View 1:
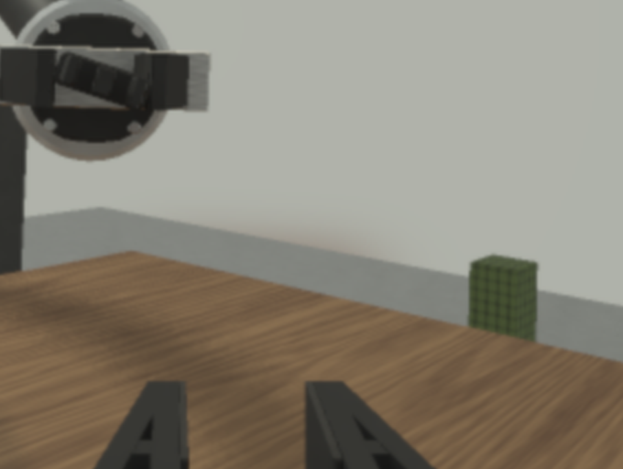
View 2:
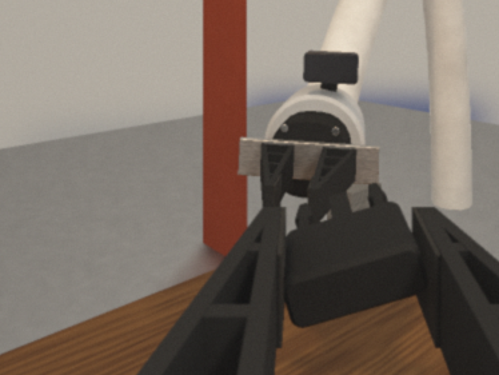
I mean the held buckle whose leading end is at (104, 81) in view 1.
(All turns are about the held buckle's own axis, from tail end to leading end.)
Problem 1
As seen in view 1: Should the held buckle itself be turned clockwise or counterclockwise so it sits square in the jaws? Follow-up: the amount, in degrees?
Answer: 16.4° counterclockwise

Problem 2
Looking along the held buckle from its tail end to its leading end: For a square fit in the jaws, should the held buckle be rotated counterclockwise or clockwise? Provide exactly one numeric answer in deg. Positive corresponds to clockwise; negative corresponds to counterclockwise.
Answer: 16.4

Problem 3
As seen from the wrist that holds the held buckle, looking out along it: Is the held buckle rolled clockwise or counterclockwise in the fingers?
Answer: Counterclockwise

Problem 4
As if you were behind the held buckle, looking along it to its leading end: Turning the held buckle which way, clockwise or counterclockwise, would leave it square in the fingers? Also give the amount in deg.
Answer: 16.4° clockwise

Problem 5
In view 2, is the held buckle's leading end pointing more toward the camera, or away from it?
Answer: Away
